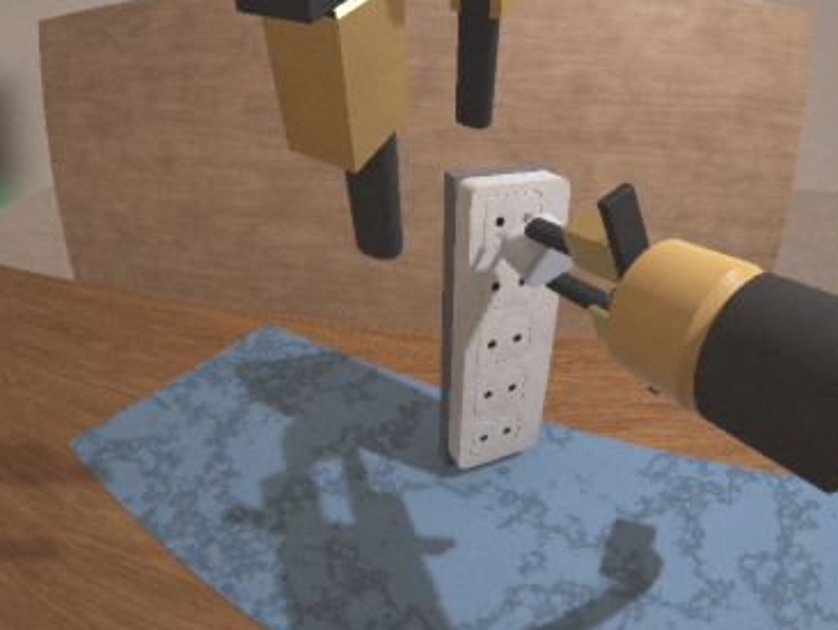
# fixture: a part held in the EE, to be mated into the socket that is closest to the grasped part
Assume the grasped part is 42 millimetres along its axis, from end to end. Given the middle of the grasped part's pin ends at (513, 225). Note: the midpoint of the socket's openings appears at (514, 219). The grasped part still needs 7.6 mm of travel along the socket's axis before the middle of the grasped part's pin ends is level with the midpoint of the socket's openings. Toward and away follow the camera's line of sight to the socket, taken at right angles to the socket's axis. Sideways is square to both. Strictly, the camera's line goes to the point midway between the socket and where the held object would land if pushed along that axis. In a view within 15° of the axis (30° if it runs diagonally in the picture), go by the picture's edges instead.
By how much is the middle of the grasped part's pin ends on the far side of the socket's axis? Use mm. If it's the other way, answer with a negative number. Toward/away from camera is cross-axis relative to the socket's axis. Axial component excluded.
-4.0

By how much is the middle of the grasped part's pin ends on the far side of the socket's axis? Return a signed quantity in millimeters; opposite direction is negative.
-4.0

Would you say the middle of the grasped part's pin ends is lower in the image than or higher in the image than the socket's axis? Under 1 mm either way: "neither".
lower

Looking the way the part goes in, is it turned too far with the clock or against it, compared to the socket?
Against it

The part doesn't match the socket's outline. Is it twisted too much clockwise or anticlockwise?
anticlockwise

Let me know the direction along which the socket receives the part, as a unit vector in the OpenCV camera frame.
[-0.38, -0.28, 0.88]

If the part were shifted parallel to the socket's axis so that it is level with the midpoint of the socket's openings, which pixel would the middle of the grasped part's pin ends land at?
(507, 220)

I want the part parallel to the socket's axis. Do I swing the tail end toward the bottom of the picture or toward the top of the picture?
up

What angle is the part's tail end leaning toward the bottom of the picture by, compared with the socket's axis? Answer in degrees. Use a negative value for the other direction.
7

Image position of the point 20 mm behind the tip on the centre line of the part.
(532, 241)

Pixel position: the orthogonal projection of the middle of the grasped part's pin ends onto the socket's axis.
(521, 223)

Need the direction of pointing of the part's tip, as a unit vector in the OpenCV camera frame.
[-0.37, -0.41, 0.83]

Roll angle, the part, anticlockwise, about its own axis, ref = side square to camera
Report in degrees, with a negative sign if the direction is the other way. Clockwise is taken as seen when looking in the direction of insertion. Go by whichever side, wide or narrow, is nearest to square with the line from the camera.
-24
